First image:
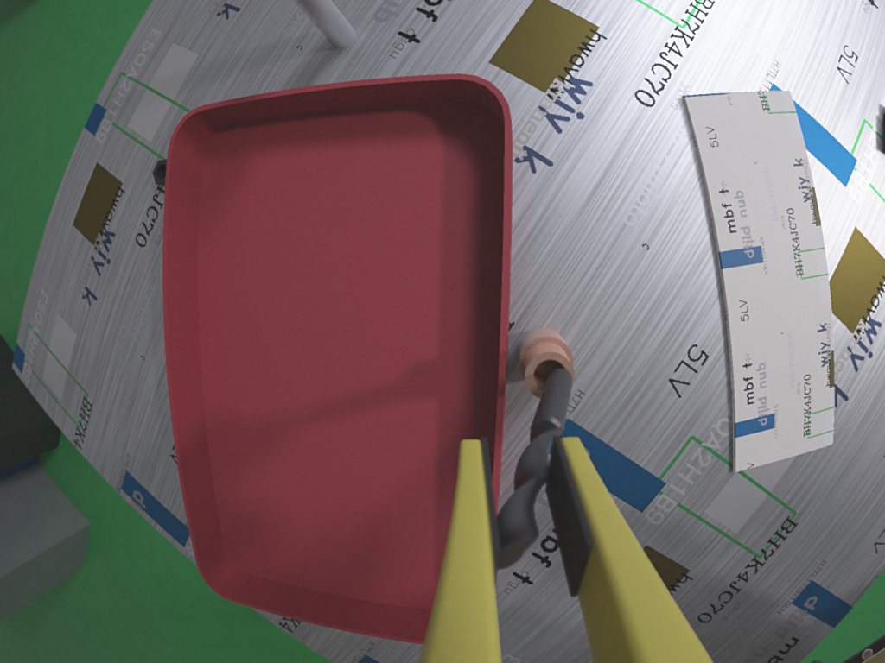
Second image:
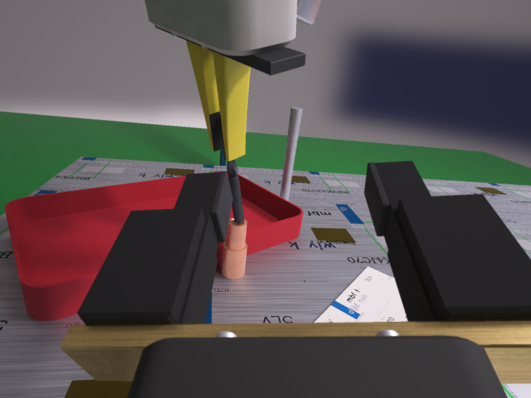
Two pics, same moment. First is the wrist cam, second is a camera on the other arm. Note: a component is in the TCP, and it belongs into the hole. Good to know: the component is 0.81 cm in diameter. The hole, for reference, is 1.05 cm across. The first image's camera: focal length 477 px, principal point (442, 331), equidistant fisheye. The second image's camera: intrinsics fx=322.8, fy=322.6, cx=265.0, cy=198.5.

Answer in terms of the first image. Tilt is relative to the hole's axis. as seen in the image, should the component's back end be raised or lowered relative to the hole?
it should be raised.
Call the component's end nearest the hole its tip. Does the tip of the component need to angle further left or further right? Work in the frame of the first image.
Further left
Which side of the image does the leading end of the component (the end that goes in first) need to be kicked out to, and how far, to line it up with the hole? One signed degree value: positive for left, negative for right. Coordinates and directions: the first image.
9°
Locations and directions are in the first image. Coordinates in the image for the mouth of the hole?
(549, 376)
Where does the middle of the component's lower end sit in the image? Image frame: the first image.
(560, 379)
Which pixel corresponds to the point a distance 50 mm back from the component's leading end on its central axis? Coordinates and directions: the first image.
(538, 457)
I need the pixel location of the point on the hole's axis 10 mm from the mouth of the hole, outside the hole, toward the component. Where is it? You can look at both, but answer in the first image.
(551, 383)
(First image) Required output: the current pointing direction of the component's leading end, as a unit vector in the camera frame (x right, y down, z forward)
[0.32, -0.25, 0.92]
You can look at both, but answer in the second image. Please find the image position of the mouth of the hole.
(237, 221)
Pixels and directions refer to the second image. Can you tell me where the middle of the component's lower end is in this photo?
(239, 221)
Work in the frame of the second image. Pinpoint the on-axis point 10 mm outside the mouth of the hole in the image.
(238, 210)
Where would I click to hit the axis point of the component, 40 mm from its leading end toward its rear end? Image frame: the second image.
(232, 172)
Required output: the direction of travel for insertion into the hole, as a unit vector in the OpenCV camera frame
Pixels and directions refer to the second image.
[-0.11, 0.92, 0.38]
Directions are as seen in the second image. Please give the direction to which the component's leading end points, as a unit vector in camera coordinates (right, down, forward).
[0.10, 0.93, 0.35]
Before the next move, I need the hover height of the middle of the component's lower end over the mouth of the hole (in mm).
2.0 mm
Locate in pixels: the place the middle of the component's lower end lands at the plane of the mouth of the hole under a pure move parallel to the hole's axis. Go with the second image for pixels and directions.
(239, 223)
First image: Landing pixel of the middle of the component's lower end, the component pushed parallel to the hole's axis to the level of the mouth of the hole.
(559, 378)
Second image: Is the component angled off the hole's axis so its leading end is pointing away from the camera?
no
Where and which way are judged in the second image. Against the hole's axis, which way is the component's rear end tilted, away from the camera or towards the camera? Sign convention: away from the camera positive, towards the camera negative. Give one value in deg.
+3
